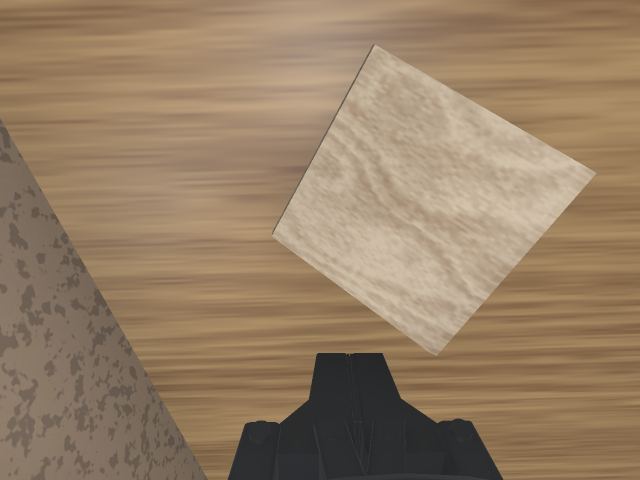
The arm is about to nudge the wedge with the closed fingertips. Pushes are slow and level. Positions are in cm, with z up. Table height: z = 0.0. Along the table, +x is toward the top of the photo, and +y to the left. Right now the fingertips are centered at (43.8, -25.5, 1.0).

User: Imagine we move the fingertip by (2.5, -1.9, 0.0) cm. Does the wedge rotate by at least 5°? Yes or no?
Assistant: Yes

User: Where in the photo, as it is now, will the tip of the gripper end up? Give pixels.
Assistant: (425, 298)
